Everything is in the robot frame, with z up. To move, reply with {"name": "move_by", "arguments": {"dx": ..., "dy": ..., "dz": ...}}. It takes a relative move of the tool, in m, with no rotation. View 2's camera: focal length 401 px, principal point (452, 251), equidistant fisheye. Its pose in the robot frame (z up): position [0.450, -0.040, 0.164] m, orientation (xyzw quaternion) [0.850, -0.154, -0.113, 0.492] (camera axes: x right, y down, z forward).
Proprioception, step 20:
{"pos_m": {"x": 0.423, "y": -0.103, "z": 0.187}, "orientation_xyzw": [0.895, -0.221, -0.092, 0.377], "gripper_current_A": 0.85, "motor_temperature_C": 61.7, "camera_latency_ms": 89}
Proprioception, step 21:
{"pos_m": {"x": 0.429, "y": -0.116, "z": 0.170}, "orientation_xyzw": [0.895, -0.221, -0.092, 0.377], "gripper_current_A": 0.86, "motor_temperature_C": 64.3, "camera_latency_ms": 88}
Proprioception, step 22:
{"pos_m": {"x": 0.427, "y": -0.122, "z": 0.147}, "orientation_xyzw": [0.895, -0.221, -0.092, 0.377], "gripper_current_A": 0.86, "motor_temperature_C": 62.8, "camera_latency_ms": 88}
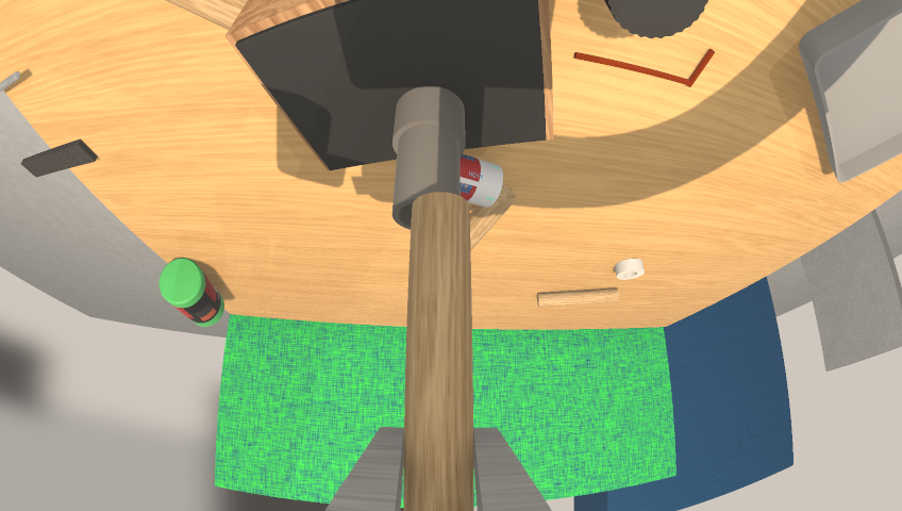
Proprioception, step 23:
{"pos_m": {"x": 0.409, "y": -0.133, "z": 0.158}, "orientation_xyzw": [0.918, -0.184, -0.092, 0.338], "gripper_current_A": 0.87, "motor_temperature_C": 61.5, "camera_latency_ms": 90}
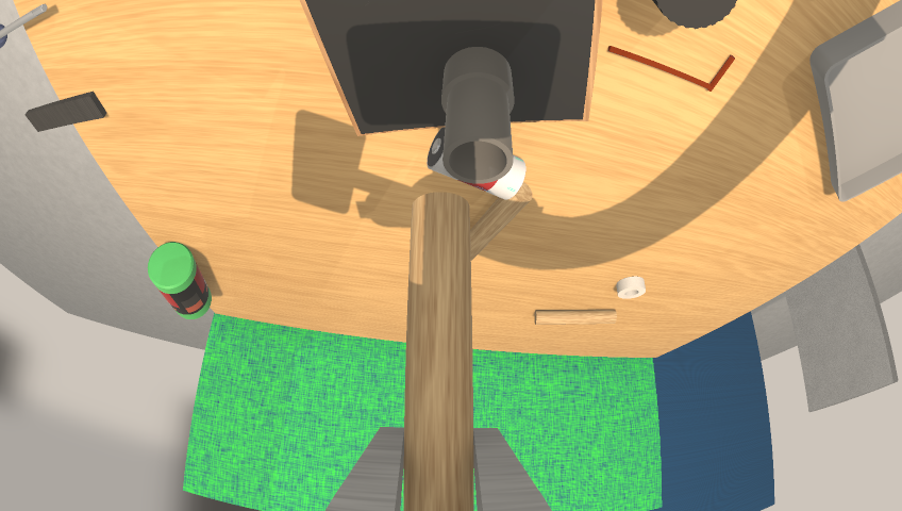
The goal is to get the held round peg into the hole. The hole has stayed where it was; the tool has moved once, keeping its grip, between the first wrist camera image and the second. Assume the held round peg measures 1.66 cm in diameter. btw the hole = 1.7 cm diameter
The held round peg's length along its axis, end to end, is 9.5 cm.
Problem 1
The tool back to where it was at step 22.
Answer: {"name": "move_by", "arguments": {"dx": 0.018, "dy": 0.011, "dz": -0.011}}

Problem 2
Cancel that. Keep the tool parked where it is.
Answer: {"name": "move_by", "arguments": {"dx": 0.000, "dy": 0.000, "dz": 0.000}}
